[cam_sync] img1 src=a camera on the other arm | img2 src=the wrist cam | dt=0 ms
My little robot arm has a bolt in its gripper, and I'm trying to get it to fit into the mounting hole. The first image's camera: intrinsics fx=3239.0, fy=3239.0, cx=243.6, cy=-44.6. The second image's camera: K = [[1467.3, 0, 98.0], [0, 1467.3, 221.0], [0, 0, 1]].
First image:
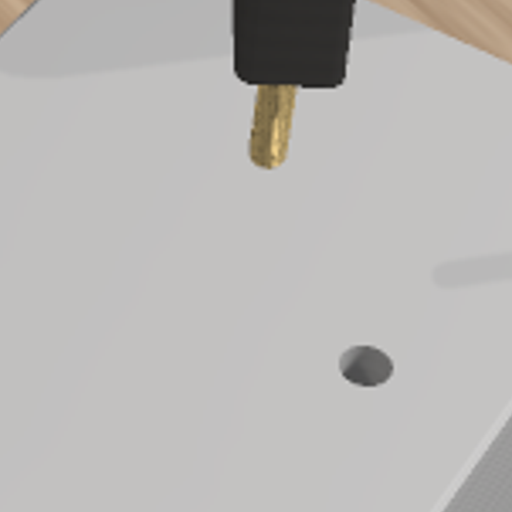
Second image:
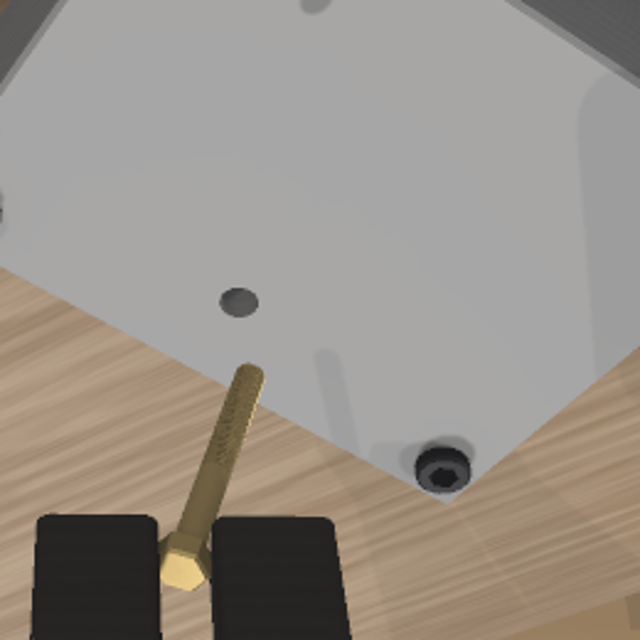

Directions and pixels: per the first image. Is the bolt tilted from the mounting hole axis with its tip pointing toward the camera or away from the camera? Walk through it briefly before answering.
If it were straight, the bolt would be seen about 46° from end-on
It's seen about 33° from end-on
Its back end leans 46 - 33 = 13° toward the camera, so its tip points away from the camera
So: Away
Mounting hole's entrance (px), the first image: [365, 366]
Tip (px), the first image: [267, 153]
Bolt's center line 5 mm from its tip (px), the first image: [272, 118]
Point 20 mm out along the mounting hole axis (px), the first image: [394, 192]
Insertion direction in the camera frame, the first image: [-0.09, 0.76, 0.65]
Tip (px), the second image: [251, 374]
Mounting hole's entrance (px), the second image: [238, 302]
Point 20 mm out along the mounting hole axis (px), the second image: [236, 427]
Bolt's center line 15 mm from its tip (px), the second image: [211, 481]
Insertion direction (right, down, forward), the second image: [0.09, -0.60, 0.79]
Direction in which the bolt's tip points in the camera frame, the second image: [0.31, -0.56, 0.77]
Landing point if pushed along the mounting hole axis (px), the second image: [252, 233]
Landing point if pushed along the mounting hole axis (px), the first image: [242, 352]

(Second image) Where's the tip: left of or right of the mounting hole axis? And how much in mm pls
Right, 1.4 mm

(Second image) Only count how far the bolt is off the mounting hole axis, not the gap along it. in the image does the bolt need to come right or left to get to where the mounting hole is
left
